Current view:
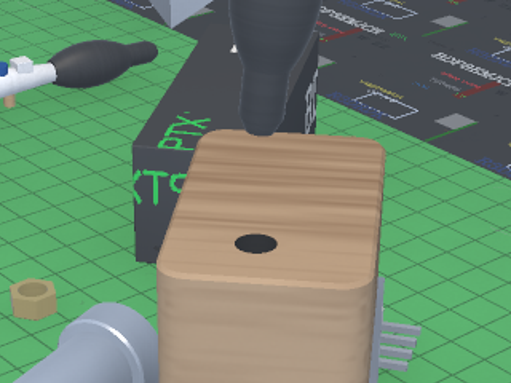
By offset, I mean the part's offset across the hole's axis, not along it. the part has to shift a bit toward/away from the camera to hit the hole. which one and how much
away, 16.7 mm
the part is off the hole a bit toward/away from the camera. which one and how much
toward, 16.7 mm
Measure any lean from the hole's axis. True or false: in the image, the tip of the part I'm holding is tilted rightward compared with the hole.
False
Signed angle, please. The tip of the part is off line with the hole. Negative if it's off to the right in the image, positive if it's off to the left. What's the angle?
5°
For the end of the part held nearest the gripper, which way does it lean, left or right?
right
